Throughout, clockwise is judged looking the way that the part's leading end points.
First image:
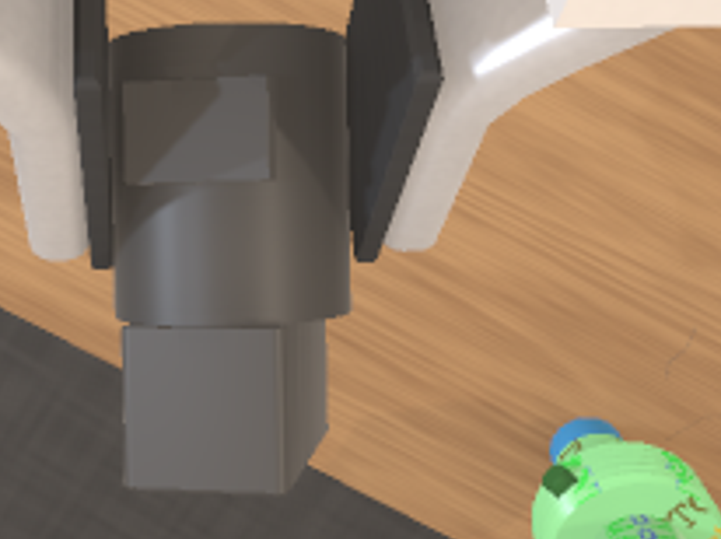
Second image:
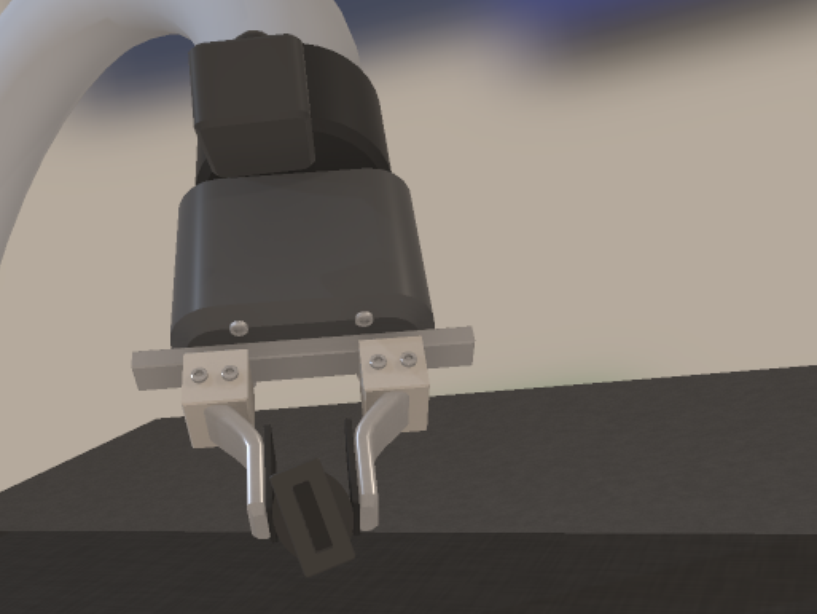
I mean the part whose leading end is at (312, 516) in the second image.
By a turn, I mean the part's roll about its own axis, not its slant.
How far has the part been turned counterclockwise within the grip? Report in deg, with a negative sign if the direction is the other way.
-17
